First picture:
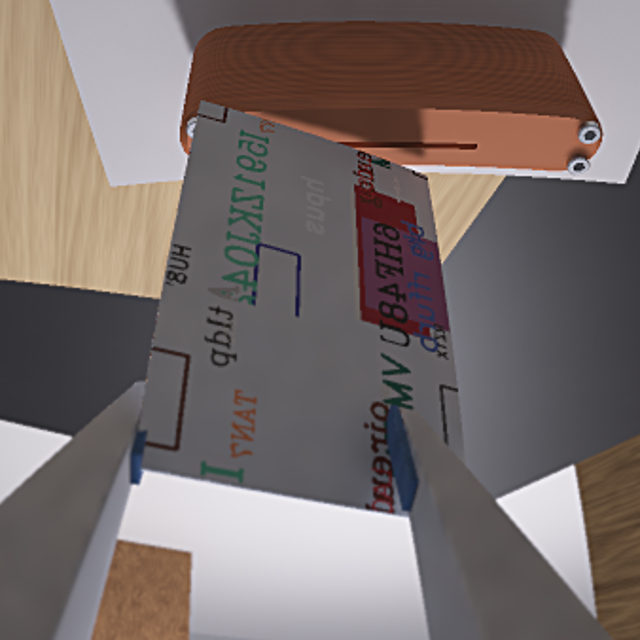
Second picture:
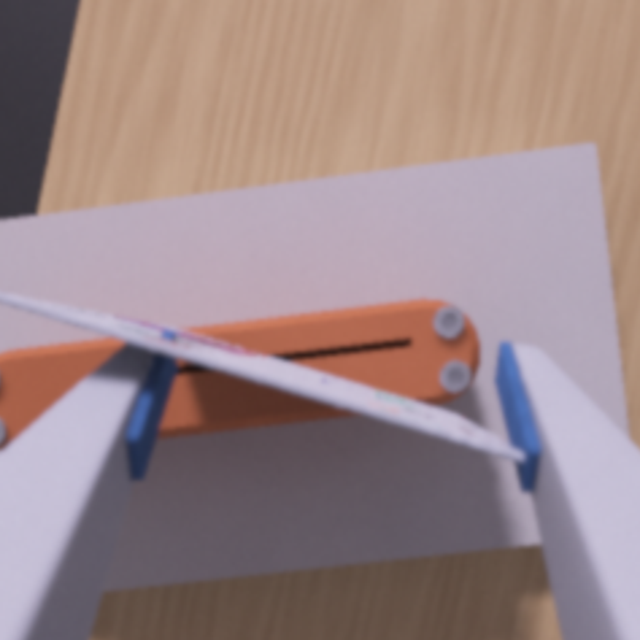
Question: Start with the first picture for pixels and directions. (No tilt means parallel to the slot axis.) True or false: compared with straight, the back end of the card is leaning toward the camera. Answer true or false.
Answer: true
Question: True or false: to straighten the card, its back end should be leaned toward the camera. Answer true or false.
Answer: false
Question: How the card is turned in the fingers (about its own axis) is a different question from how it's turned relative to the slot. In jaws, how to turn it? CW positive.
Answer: -15°
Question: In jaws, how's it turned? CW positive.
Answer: +15°
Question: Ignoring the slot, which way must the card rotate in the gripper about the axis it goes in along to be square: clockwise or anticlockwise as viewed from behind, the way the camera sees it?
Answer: anticlockwise
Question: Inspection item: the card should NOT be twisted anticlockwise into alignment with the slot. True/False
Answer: False
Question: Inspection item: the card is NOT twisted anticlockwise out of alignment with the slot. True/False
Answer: True
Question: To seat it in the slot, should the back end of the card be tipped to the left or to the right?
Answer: right
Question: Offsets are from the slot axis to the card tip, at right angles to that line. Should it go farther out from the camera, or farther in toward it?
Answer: Farther out from the camera, 4.1 mm.
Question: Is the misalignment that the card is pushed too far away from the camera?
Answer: No
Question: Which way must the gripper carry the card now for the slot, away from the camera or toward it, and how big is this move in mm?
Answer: Away from the camera, 4.1 mm.
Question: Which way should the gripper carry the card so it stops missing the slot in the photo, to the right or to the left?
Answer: It should carry it to the right.
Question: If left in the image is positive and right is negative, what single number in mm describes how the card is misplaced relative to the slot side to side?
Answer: +8.5 mm
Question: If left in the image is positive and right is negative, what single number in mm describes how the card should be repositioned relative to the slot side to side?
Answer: -8.5 mm
